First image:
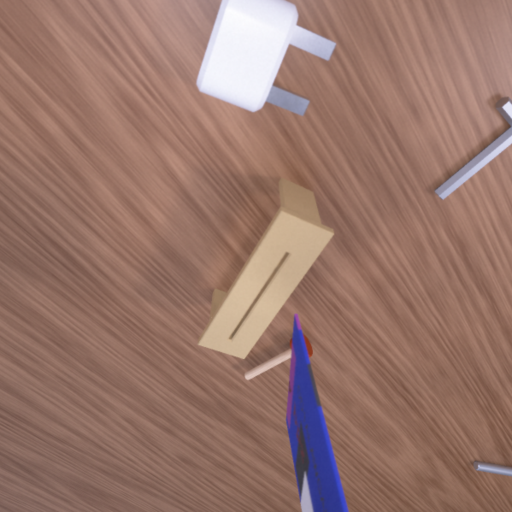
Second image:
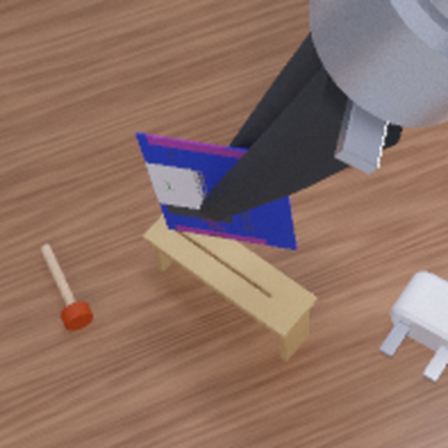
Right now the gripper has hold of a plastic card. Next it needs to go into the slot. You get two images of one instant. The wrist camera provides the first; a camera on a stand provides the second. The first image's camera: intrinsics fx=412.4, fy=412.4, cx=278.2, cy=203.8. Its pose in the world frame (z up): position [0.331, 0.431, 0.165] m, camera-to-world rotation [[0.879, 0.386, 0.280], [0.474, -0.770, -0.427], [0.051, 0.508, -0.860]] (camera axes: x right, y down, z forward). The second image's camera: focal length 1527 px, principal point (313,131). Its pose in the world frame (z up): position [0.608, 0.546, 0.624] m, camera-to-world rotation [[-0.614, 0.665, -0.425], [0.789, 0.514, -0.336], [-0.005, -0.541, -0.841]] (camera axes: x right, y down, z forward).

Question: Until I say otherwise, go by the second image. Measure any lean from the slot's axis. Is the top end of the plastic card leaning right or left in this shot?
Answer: Left.
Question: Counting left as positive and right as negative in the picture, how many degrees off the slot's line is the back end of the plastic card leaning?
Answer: 3°
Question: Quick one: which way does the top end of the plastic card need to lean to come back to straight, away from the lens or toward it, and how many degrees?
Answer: Away from the lens, 5°
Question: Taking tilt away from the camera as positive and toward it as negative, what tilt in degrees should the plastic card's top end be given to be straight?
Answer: +5°
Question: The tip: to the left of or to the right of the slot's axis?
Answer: Right
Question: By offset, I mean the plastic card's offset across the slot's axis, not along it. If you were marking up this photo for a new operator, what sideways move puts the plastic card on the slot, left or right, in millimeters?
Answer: Left, 5.3 mm
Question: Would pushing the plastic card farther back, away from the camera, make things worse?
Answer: No
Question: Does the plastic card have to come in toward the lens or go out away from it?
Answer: out
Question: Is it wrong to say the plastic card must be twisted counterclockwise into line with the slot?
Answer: Yes
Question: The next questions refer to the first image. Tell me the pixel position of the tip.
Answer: (291,371)
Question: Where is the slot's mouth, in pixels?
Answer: (257,300)
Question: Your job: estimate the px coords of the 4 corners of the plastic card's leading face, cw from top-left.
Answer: (294,316), (297,316), (288,417), (286,417)
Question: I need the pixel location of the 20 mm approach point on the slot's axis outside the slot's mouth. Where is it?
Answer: (257,337)
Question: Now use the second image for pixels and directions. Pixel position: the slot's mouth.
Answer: (222,261)
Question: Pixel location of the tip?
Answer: (232,239)
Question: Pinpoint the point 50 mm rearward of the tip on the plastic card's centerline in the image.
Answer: (219,187)
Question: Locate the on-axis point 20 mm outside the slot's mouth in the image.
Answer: (219,239)
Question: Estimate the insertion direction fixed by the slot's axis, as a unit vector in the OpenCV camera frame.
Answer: [0.01, 0.54, 0.84]
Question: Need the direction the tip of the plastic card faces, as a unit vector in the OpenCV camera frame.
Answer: [0.05, 0.46, 0.89]
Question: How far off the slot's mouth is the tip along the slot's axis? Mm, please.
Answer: 42.9 mm
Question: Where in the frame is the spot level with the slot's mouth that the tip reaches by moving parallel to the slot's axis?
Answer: (237,287)
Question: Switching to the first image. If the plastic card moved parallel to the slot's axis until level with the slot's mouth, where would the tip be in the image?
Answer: (283,283)
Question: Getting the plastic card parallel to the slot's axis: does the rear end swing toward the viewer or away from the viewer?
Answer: Toward
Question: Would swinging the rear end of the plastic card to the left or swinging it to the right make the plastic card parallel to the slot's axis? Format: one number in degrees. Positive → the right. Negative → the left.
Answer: -6
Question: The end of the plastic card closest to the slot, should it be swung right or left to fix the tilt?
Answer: It should be swung right.
